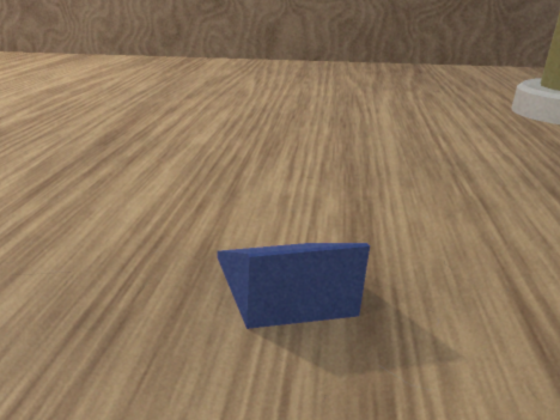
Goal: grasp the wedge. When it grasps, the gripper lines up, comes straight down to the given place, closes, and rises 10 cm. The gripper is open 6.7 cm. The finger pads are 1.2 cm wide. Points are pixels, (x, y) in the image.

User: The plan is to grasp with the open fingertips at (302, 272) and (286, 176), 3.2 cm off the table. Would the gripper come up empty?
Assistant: Yes.
